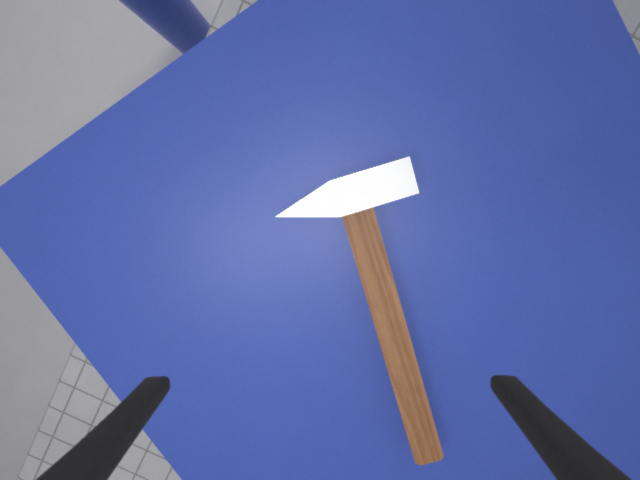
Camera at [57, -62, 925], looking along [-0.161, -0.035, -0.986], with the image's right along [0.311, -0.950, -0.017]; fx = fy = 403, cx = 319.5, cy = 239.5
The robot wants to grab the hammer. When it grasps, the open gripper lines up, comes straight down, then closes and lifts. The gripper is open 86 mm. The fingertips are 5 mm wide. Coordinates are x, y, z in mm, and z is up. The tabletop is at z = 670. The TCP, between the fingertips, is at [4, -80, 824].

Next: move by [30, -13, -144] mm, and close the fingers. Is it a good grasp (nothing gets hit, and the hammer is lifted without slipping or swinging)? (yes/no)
yes
